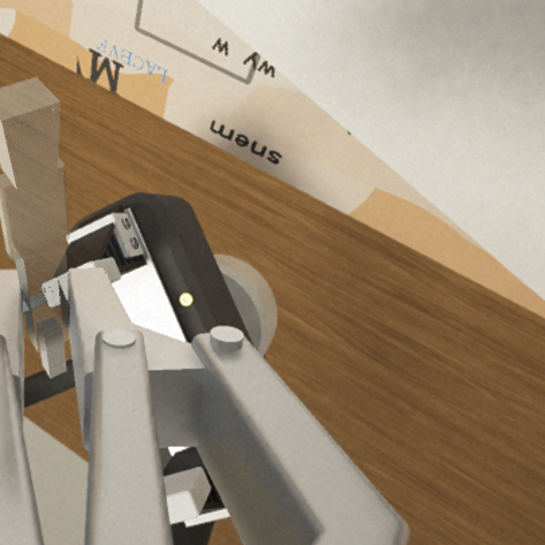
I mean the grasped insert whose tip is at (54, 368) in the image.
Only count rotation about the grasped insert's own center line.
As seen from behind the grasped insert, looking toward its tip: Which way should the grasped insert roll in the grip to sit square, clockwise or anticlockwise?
clockwise
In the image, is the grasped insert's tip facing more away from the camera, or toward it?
away
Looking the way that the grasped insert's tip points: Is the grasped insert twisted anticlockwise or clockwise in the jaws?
anticlockwise
